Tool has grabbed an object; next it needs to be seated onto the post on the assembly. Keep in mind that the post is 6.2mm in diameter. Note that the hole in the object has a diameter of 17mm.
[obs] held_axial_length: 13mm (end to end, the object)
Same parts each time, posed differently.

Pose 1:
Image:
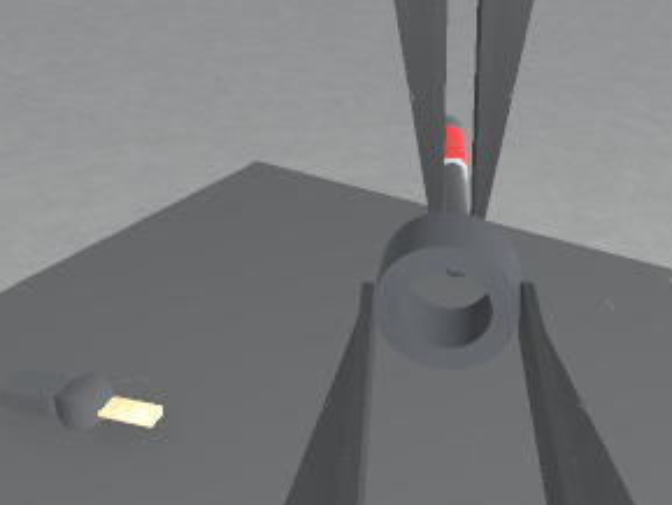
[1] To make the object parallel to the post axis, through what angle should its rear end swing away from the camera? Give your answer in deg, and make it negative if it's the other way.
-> -4
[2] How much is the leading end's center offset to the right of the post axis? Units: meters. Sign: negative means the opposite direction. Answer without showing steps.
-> -0.002
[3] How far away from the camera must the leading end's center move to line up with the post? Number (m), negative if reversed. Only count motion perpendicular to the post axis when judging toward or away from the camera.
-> 0.000

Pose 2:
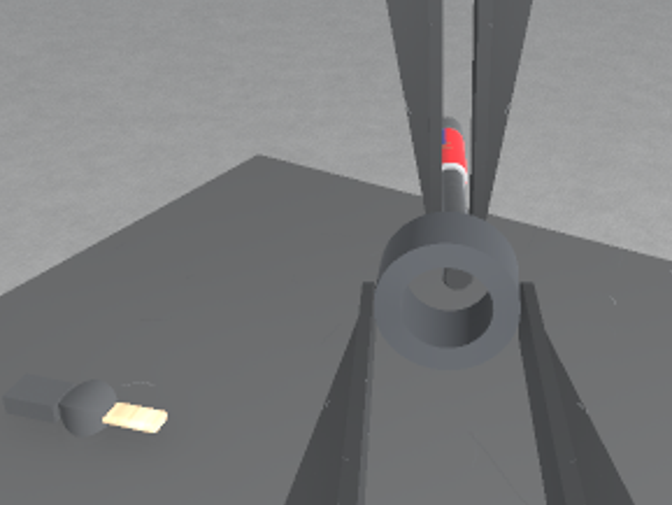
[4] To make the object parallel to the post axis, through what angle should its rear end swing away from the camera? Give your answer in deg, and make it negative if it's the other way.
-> 0
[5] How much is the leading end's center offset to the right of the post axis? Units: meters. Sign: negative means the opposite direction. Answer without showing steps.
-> -0.002
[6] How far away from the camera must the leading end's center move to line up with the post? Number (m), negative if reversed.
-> 0.002

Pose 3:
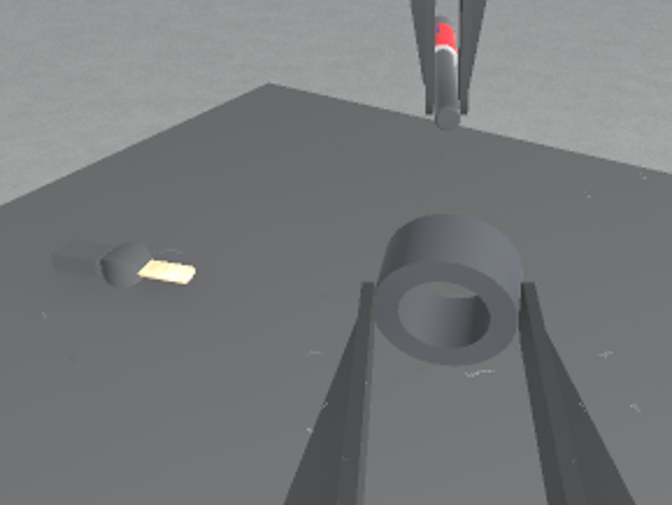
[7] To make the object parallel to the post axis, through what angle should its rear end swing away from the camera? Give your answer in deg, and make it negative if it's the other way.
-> -13
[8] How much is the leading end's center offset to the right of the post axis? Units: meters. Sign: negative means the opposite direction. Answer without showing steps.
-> -0.001
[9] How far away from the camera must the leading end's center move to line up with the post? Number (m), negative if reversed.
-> -0.011
